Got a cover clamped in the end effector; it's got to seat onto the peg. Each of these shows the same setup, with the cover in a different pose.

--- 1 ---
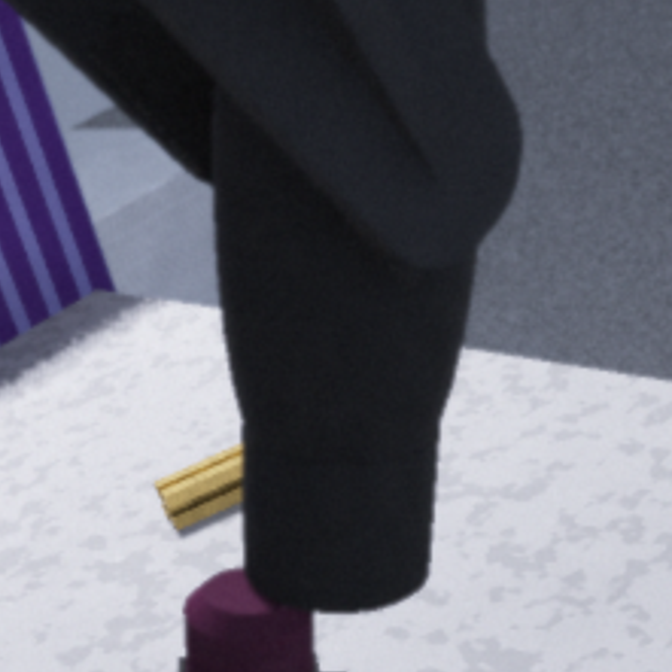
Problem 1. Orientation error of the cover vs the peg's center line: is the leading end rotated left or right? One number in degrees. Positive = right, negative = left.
0
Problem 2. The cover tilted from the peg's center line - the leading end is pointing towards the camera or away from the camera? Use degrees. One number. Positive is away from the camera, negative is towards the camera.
-1
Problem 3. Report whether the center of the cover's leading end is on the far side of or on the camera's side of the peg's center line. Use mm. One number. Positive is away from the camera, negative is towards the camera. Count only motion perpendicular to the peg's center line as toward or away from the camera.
+4
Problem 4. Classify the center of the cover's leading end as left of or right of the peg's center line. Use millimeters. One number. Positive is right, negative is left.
+9
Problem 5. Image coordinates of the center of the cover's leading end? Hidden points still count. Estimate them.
[336, 568]
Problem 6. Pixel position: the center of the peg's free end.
[248, 589]

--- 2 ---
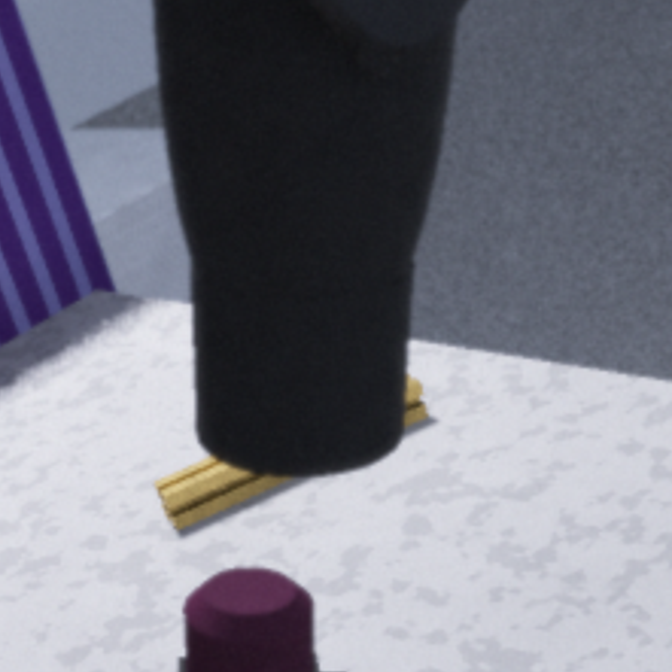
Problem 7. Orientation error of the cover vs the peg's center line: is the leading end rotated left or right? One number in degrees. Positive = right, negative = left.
0
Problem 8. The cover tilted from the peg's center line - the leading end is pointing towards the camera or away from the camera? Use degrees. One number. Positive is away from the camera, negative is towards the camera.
0
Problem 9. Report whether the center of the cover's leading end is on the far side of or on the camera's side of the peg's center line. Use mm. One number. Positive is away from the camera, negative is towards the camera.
-1
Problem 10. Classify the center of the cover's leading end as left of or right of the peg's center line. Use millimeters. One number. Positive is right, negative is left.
+5
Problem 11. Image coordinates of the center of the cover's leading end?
[299, 433]
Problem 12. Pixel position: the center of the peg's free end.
[248, 589]

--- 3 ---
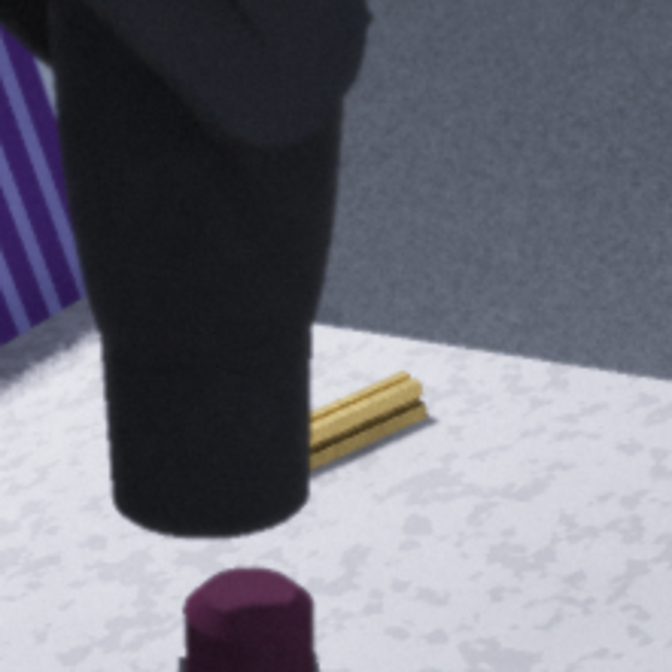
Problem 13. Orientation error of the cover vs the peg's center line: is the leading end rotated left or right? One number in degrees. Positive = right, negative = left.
0
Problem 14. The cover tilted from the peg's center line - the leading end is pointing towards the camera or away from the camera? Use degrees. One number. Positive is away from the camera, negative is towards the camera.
0
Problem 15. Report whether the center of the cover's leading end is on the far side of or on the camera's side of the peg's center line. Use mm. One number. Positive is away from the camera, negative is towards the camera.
0
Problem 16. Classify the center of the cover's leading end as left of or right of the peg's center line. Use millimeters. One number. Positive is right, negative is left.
-4
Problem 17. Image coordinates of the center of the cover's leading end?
[210, 494]
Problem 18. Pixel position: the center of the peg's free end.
[248, 589]

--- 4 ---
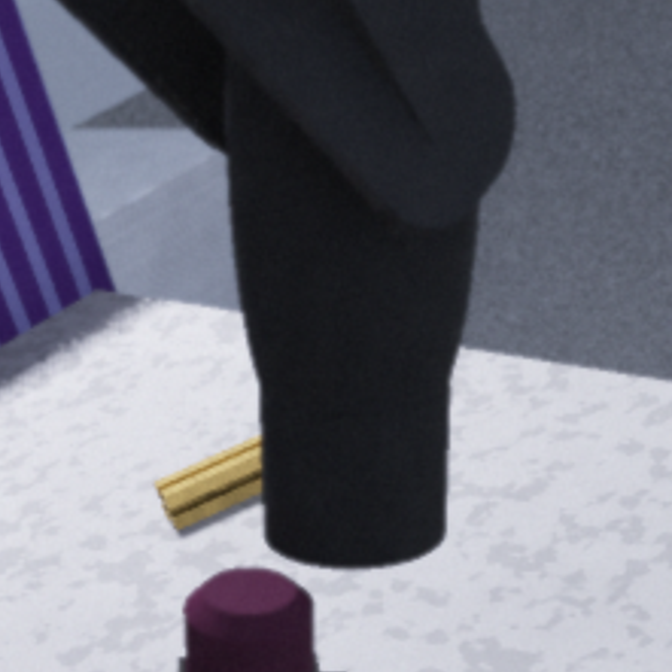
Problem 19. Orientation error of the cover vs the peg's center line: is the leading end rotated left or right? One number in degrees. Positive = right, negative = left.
+2
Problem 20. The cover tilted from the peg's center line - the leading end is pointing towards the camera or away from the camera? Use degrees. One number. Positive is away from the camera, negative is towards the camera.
-6
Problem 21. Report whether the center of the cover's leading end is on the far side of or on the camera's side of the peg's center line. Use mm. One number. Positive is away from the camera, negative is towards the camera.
+10
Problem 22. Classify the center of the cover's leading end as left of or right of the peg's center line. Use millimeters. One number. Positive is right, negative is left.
+11
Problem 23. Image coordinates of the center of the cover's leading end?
[354, 535]
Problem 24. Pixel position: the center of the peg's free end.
[248, 589]
